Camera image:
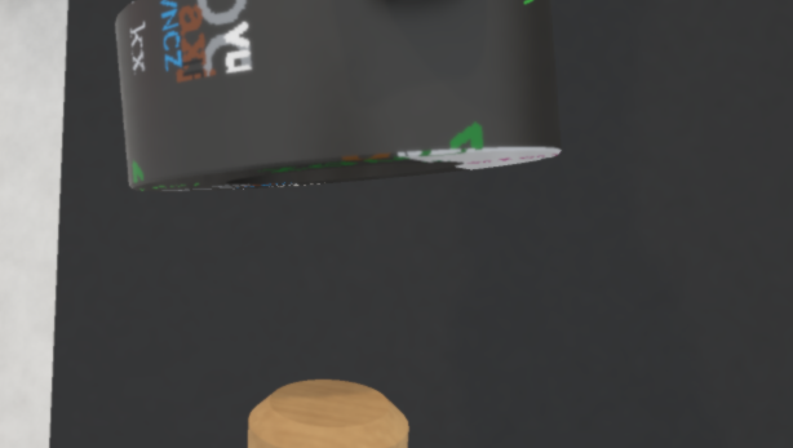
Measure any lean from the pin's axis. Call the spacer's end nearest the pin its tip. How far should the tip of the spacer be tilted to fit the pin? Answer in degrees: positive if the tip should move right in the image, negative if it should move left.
-7.3°
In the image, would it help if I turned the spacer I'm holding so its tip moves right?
No
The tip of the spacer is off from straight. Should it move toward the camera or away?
away
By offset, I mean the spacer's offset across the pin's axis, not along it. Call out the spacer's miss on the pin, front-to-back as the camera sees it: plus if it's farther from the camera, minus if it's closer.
+14 mm
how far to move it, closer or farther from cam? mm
closer, 14 mm
